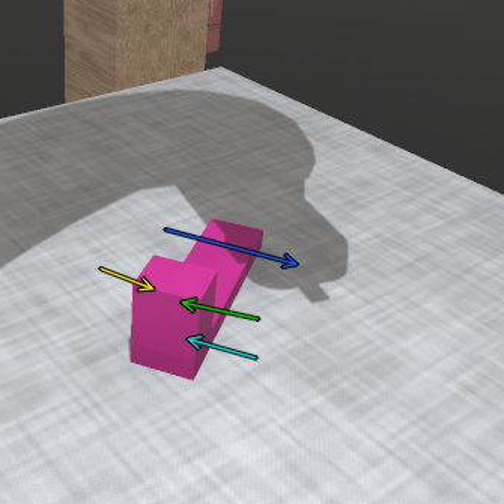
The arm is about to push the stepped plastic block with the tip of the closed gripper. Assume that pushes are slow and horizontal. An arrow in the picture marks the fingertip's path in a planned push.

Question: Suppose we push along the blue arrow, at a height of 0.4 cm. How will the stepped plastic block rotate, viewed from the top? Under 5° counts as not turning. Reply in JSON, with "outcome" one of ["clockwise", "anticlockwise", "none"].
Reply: {"outcome": "clockwise"}
